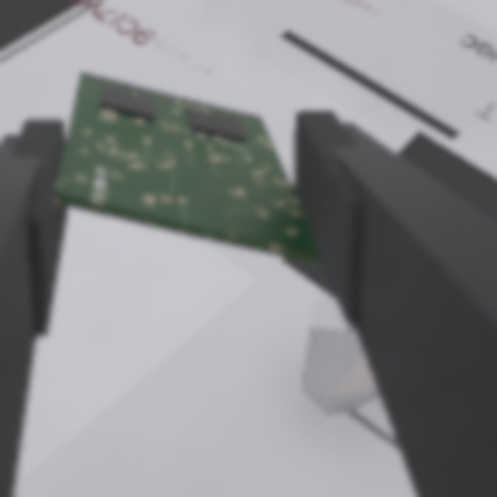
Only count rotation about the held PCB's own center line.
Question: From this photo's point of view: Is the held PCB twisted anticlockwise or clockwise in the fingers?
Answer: clockwise
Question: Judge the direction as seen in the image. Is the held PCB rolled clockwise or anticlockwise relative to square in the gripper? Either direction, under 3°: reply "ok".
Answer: clockwise
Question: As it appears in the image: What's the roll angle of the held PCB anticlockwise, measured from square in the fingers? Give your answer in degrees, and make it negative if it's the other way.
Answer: -16
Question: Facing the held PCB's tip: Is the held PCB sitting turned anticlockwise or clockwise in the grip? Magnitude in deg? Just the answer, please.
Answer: 16° anticlockwise
